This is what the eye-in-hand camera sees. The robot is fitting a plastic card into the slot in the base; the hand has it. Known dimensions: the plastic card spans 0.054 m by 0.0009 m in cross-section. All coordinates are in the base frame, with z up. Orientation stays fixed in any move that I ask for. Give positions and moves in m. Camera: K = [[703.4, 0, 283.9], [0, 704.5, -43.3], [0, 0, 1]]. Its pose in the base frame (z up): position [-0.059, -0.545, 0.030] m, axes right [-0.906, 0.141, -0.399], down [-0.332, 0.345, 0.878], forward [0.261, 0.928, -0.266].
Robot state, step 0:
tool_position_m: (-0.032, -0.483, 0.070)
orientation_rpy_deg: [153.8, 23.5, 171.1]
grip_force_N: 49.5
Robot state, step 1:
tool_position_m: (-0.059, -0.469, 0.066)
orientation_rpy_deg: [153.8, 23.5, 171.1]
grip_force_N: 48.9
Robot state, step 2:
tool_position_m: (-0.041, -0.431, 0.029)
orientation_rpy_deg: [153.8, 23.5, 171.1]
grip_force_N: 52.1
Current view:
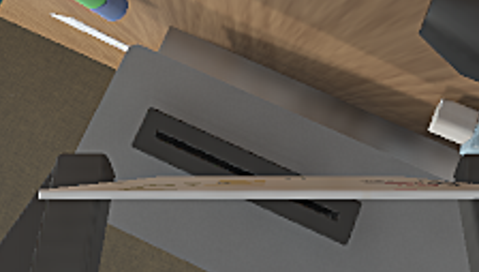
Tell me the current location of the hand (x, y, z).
(-0.041, -0.431, 0.029)
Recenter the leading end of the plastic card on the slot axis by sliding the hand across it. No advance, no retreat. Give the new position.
(-0.032, -0.432, 0.032)
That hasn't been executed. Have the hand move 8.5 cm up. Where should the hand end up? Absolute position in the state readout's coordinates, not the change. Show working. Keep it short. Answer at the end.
Now at (-0.041, -0.431, 0.029)
Move by (0.000, 0.000, 0.085)
x: -0.041 + 0.000 = -0.041
y: -0.431 + 0.000 = -0.431
z: 0.029 + 0.085 = 0.114
Answer: (-0.041, -0.431, 0.114)
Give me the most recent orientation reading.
[153.8, 23.5, 171.1]
